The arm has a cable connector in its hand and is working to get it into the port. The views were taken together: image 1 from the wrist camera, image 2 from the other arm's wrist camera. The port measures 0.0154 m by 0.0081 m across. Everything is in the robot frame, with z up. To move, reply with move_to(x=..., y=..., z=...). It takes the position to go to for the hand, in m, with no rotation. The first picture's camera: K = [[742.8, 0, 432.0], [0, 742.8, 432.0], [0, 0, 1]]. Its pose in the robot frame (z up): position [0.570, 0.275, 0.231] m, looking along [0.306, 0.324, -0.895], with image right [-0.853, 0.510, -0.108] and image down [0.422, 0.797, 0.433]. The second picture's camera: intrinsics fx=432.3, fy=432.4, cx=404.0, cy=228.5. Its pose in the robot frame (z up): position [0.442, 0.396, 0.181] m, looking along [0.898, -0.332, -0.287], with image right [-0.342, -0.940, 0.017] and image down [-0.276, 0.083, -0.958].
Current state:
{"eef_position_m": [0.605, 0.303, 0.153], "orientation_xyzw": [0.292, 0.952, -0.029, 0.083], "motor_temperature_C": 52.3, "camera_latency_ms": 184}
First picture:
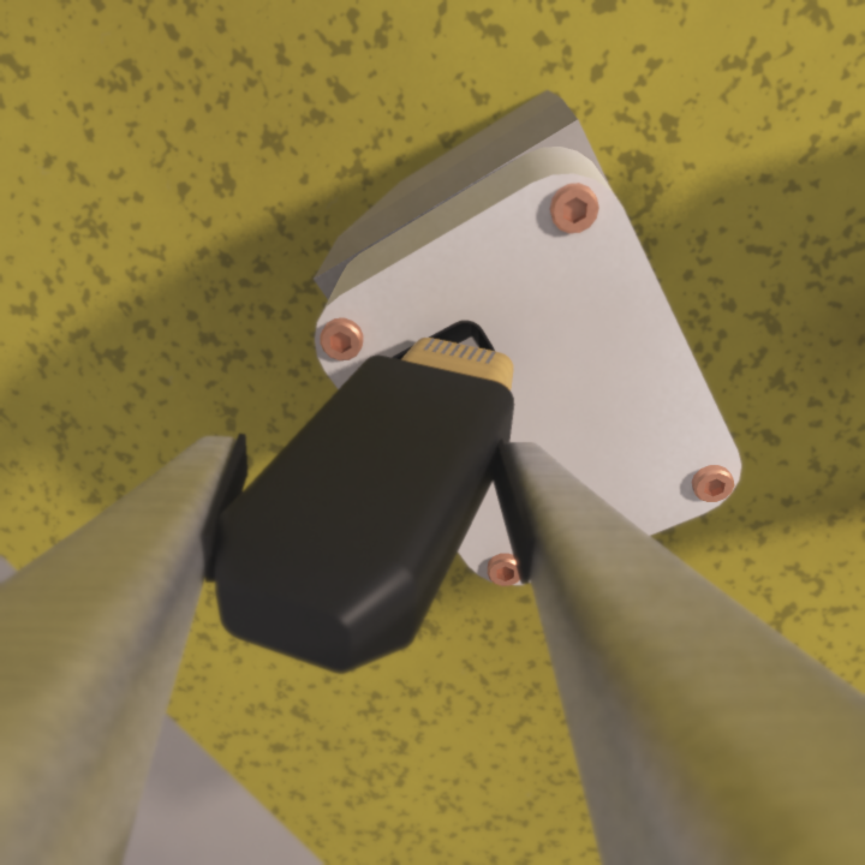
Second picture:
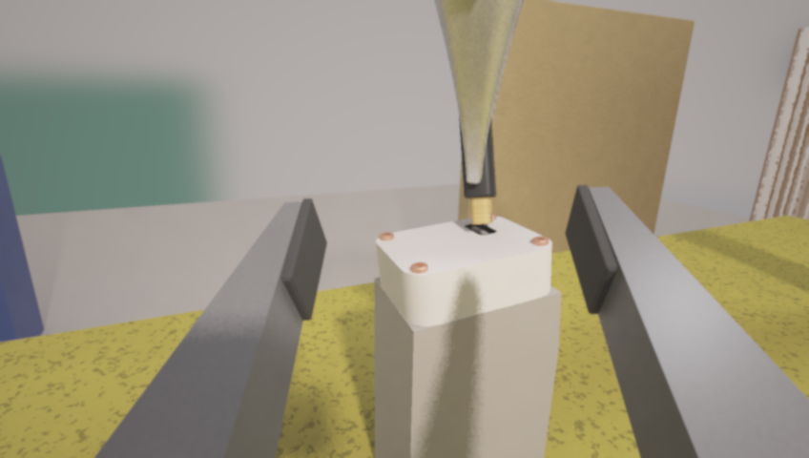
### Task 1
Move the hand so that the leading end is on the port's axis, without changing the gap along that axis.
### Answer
move_to(x=0.609, y=0.302, z=0.153)
